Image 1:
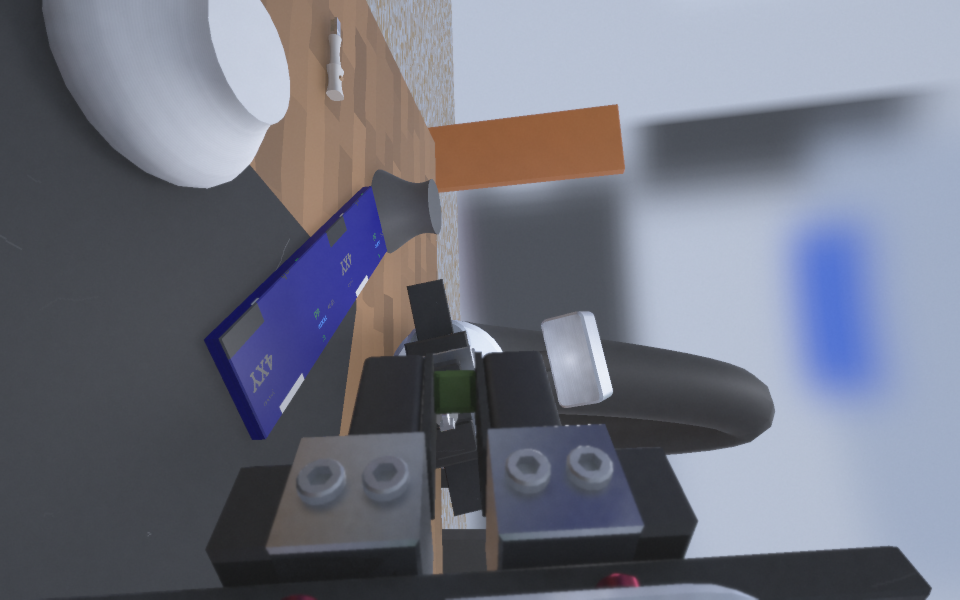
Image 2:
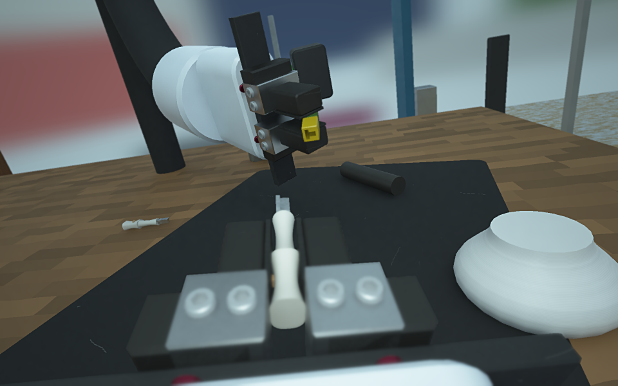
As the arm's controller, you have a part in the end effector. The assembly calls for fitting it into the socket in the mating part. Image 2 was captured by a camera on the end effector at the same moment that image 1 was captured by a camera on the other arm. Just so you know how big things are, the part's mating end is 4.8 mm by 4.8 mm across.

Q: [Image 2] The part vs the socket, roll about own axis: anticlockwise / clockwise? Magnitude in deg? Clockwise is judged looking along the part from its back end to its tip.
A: 10° clockwise
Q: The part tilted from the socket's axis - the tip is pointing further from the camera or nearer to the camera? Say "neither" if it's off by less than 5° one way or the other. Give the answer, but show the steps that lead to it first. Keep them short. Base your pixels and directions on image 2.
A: Tip at (282, 199)
30 mm back along its center line: (285, 256)
If it were straight, that would be at (272, 258)
The difference has a component of 2.5 px nearer to the camera
At about 2.37 px/mm, that's 2.5 / 2.37 = 1.1 mm
Its back end leans asin(1.1 / 30) = 2° that way, so its tip points further from the camera
Final answer: neither
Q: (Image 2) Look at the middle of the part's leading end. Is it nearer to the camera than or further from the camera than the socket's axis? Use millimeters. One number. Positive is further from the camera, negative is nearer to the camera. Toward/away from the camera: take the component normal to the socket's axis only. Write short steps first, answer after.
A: Tip at (282, 199), socket at (310, 134)
Gap along the axis ≈ 50.6 mm
Pushed straight in, it lands at (292, 142)
Its miss has a component of 10.9 px further from the camera
Scale that way ≈ 1.81 px/mm
Offset = 10.9 / 1.81 = 6.0 mm
Final answer: 6.0
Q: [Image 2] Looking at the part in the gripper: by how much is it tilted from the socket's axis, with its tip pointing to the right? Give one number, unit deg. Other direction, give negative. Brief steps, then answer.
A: Tip at (282, 199)
30 mm back along its center line: (285, 256)
If it were straight, that would be at (272, 258)
The difference has a component of 12.5 px to the right
At about 3.35 px/mm, that's 12.5 / 3.35 = 3.7 mm
Its back end leans asin(3.7 / 30) = 7° that way, so its tip points to the left
Final answer: -7
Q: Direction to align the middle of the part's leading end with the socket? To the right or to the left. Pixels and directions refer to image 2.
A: Right
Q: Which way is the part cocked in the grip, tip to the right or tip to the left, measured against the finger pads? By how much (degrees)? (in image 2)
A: 0°
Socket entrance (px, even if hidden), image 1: (454, 392)
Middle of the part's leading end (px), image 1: (446, 423)
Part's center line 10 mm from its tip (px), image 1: (446, 417)
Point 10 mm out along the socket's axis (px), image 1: (454, 392)
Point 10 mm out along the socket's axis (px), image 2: (309, 142)
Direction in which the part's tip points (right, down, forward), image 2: [-0.10, -0.53, 0.84]
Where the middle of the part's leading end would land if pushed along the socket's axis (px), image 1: (442, 436)
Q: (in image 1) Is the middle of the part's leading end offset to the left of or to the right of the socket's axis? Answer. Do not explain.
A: Left
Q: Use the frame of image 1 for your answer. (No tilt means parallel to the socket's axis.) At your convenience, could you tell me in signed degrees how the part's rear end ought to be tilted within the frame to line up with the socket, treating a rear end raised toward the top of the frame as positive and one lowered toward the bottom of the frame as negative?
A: -7°
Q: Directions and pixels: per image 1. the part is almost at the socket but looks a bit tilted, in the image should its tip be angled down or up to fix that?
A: its tip should be angled up.
